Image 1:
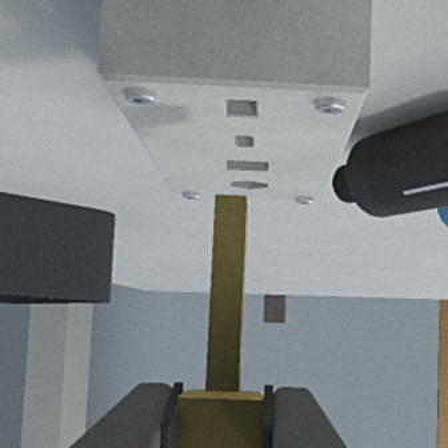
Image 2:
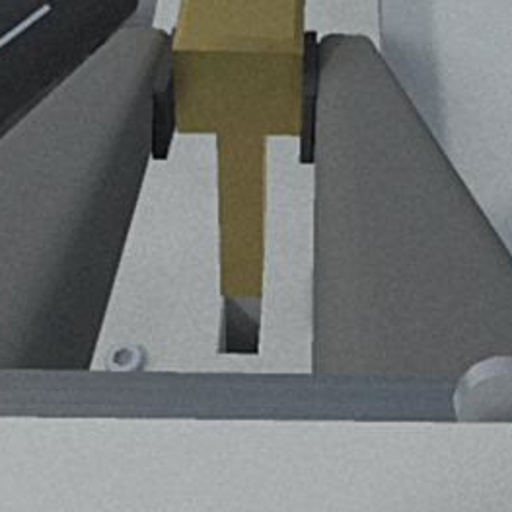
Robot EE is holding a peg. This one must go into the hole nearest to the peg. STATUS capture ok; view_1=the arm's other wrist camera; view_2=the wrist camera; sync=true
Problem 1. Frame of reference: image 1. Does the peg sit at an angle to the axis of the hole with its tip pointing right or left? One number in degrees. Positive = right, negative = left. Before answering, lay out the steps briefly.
Tip at [232, 200]
30 mm back along its center line: [223, 389]
If it were straight, that would be at [223, 389]
The difference has a component of 0.4 px left
At about 6.44 px/mm, that's 0.4 / 6.44 = 0.1 mm
Its rear end leans asin(0.1 / 30) = 0° that way
Final answer: 0
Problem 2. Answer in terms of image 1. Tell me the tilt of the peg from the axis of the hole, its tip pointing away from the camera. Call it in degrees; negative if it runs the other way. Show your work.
If it were straight, the peg would be seen about 80° from end-on
It's seen about 77° from end-on
Its rear end leans 80 - 77 = 3° towards the camera, so its tip points away from the camera
Final answer: 3
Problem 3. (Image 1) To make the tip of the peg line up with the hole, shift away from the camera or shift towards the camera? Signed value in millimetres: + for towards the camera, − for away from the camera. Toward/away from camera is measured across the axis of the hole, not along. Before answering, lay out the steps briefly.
Image 1: tip at [232, 200], hole at [240, 109]
Image 2: tip at [243, 264], hole at [241, 320]
Let g be the gap along the axis, d the offset away from image 1's camera, and s the offset to the right in image 1
s ≈ -0.7 mm
In image 1 it looks 14.5 mm out along the axis: 0.96 g + 0.29 d = 14.5
In image 2 it looks 6.3 mm out along the axis: 0.56 g + 0.82 d + 0.1 s = 6.3
Solving: g = 16.1 mm, d = -3.2 mm
Final answer: -3.2
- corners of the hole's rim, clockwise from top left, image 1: [223, 99], [255, 101], [256, 118], [226, 116]
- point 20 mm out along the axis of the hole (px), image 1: [235, 227]
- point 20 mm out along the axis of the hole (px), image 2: [241, 221]
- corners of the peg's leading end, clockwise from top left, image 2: [226, 233], [265, 234], [261, 298], [220, 297]
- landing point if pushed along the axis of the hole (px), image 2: [243, 343]
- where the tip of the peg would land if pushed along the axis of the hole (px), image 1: [236, 102]
